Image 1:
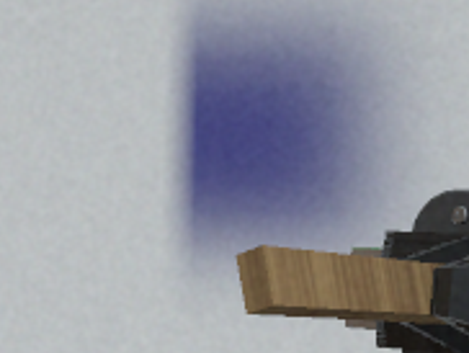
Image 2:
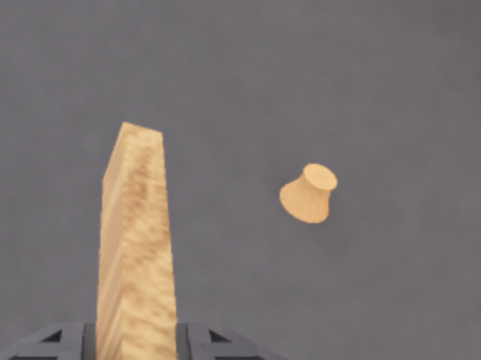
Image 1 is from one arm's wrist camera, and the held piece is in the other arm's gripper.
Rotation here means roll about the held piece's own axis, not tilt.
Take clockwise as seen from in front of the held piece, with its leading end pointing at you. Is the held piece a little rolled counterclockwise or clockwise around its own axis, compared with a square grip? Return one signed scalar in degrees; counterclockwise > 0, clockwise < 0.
18

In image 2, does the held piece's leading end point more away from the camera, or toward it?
Away
